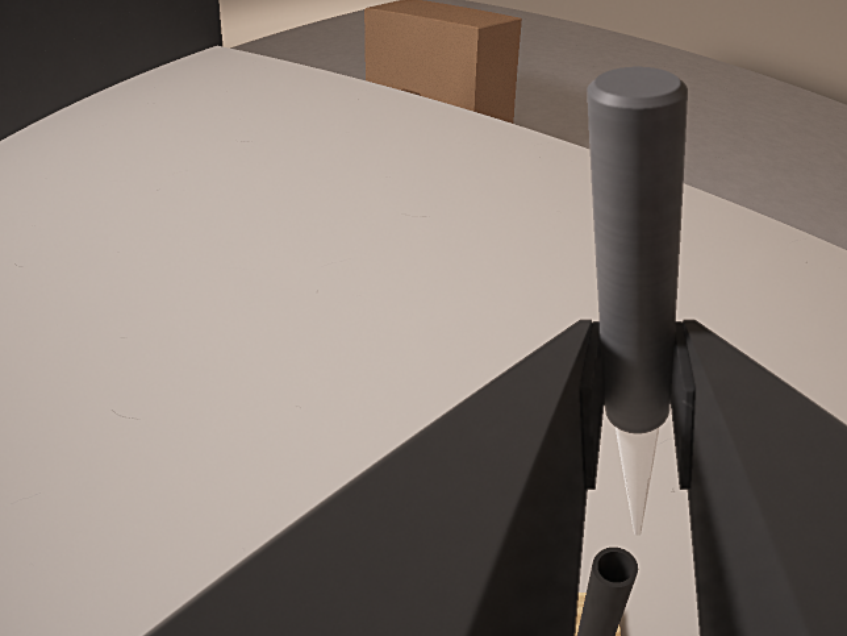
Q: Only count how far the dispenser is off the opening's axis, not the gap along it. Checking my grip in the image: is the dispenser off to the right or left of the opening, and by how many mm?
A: Right, 3.2 mm
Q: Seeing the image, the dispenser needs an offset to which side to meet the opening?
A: The left
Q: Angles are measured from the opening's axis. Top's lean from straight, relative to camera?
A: 7° toward the camera.
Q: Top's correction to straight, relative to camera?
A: 7° away from the camera.
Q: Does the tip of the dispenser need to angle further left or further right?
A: Further left
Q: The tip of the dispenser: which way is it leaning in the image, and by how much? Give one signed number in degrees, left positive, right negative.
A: -8°
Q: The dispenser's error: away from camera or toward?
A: Away from the camera.
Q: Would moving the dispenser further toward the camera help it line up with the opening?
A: Yes
